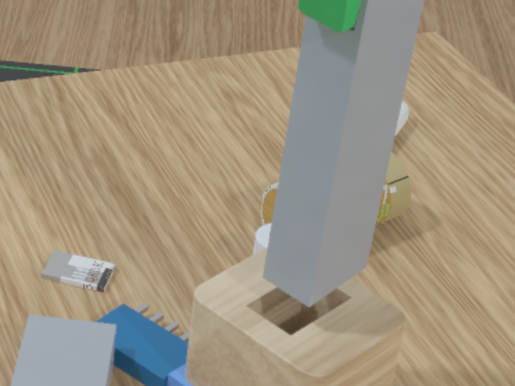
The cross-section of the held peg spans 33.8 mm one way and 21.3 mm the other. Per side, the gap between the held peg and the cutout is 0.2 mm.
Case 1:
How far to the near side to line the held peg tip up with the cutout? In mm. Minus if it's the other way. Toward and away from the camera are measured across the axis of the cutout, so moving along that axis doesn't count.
3.6
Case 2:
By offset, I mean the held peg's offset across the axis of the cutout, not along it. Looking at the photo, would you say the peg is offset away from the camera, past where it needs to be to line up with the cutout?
Yes
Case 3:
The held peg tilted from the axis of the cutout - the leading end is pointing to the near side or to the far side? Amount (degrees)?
1.6° to the far side
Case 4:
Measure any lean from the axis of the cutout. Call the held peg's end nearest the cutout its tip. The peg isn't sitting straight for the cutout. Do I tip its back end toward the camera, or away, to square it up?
Away
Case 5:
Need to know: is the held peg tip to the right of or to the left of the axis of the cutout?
right
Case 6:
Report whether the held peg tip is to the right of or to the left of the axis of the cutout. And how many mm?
3.8 mm right
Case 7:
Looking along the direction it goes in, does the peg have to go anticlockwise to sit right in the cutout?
No
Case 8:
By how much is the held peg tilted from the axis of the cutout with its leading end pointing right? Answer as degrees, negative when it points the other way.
-1.0
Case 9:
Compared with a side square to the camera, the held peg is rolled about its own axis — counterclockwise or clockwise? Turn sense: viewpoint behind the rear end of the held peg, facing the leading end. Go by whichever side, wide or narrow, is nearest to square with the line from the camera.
clockwise
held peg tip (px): (314, 272)
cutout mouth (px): (299, 301)
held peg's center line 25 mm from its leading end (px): (325, 217)
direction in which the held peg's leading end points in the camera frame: [-0.08, 0.83, 0.56]
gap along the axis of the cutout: 11.5 mm
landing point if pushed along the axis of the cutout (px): (310, 297)
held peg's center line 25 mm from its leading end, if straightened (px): (324, 216)
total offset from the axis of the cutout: 5.2 mm
